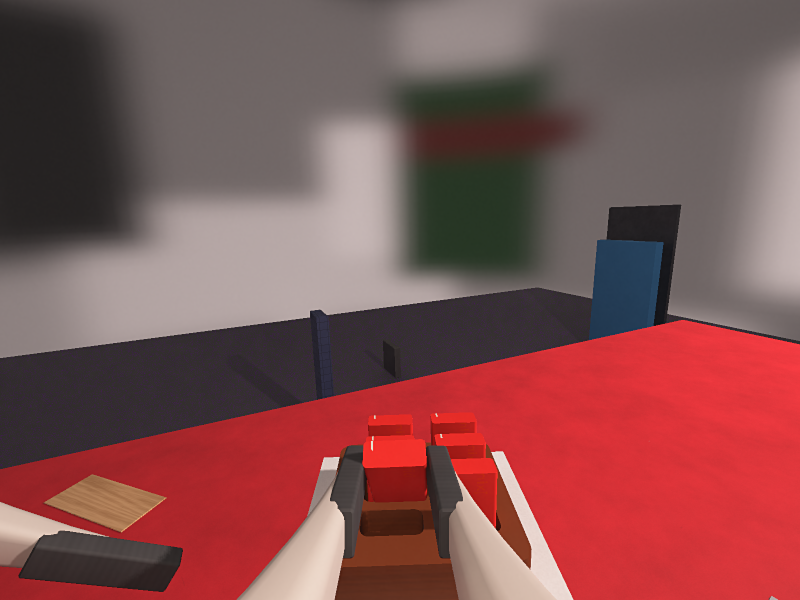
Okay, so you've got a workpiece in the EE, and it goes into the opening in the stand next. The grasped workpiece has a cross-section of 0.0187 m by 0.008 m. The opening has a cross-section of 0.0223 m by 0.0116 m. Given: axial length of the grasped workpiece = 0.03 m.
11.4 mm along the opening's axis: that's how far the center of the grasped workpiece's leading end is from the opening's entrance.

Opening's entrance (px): [391, 522]
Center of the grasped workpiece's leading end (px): [399, 489]
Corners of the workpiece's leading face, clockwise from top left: [373, 478], [425, 476], [427, 500], [373, 502]
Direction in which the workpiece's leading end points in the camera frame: [0.06, 0.71, 0.71]
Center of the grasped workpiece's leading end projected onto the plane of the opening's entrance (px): [400, 517]

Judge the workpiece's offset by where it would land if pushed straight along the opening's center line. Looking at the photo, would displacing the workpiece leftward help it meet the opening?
Yes

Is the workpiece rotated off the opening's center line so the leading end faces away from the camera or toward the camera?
Away

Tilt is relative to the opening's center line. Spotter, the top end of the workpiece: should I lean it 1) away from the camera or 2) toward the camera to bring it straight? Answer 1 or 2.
1

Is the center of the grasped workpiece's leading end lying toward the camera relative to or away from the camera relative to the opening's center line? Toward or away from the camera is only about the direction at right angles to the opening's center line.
Away

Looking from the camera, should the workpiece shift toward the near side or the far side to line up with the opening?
Near side

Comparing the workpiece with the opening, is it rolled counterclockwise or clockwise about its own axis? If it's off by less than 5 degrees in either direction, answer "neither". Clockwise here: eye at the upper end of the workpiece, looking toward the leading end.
neither
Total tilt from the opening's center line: 33 degrees
